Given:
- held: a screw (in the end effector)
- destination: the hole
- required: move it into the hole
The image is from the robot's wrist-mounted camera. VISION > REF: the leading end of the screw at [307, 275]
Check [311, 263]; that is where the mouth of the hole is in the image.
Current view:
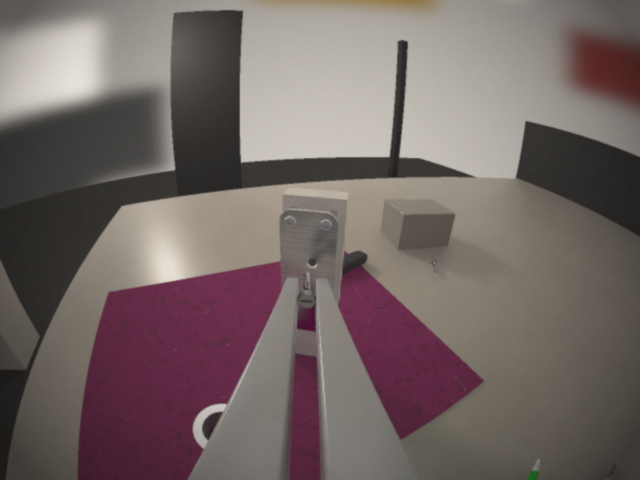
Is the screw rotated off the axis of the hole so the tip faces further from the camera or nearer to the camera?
Further

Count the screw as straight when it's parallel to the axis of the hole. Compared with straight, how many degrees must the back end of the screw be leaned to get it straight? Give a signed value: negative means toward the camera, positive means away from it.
+8°

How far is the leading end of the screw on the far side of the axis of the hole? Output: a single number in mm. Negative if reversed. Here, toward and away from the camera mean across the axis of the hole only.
4.0

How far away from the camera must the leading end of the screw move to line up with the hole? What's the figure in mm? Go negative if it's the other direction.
-4.0

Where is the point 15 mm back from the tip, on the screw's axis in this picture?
[307, 291]

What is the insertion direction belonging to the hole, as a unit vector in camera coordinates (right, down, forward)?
[0.16, -0.44, 0.88]

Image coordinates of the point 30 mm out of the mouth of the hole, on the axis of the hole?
[297, 301]

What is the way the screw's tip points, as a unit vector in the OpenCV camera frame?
[-0.03, -0.37, 0.93]

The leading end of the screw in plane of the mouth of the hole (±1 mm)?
No

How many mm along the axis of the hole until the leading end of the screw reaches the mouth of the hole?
5.1 mm

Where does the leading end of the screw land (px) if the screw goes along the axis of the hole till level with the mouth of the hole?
[309, 269]

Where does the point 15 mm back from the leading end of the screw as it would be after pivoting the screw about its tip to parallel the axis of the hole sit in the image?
[300, 293]

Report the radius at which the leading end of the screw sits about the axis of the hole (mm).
4.0
